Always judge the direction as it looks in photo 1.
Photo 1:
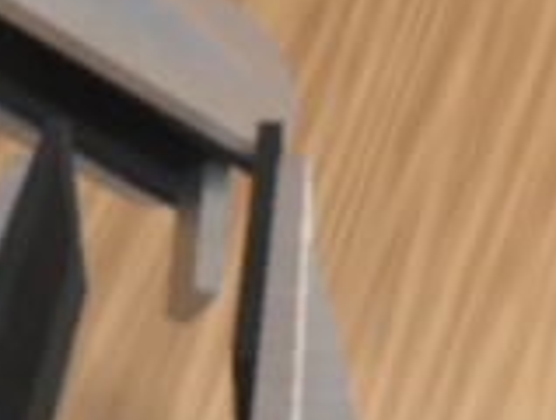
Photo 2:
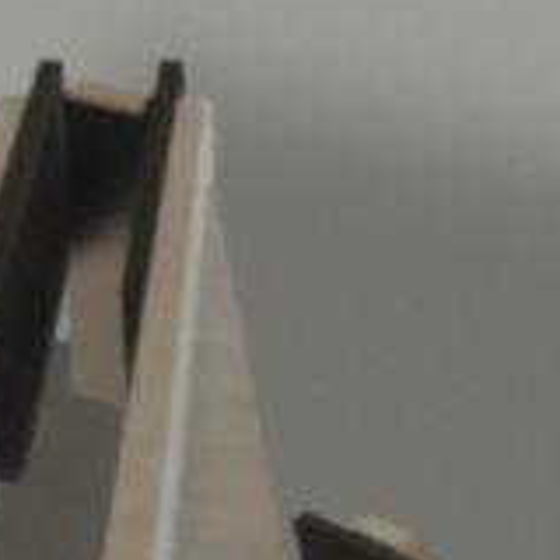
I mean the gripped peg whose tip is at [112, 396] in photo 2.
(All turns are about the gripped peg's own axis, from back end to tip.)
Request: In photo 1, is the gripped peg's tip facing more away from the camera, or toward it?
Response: toward
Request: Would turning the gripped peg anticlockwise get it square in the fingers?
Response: no
